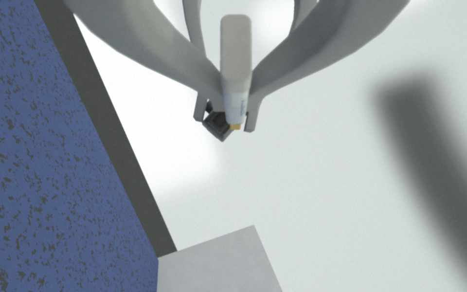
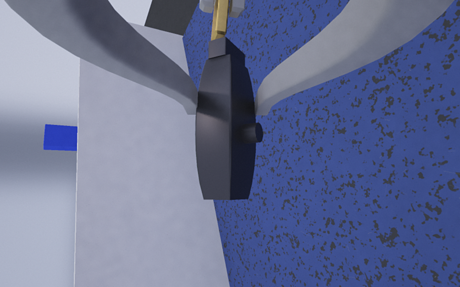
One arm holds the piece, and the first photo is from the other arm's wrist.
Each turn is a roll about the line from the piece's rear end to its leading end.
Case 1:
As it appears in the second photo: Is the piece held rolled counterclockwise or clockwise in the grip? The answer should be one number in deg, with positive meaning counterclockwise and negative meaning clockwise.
29
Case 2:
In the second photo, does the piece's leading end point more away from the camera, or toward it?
Away
